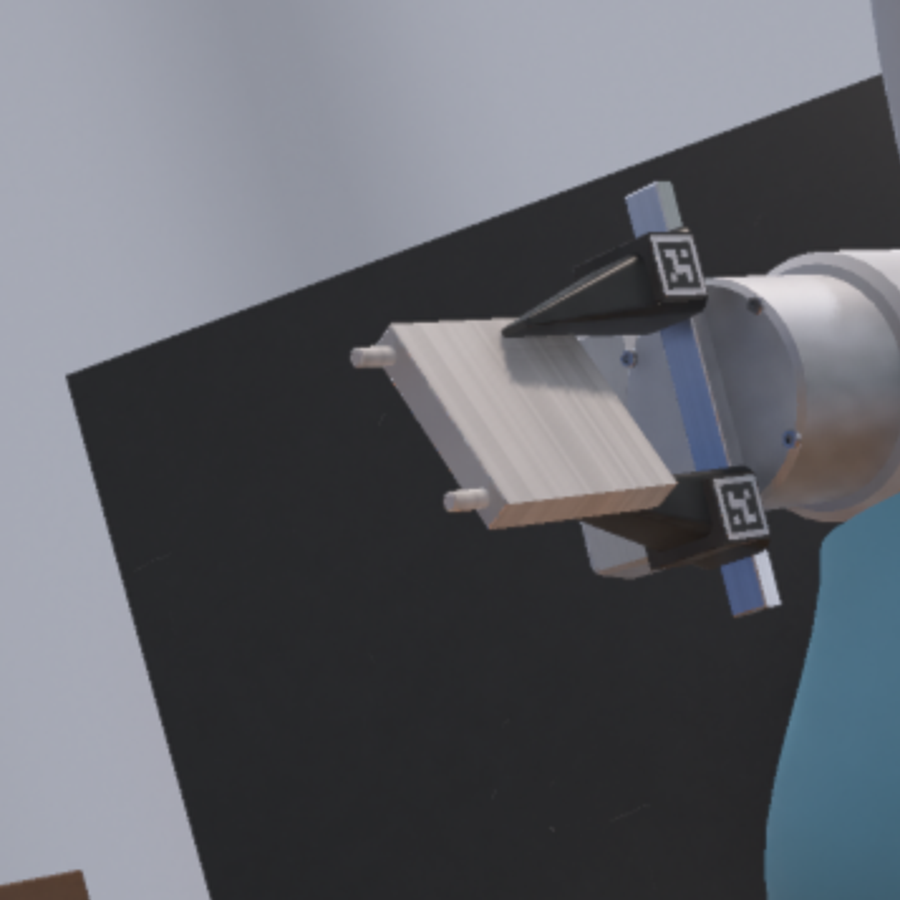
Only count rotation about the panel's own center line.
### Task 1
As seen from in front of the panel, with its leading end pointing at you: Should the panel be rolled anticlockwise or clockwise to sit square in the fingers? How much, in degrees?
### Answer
Clockwise, 25 degrees

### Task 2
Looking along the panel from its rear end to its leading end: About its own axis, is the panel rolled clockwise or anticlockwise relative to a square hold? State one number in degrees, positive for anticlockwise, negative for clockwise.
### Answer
-25

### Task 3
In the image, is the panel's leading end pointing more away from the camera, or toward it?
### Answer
Toward
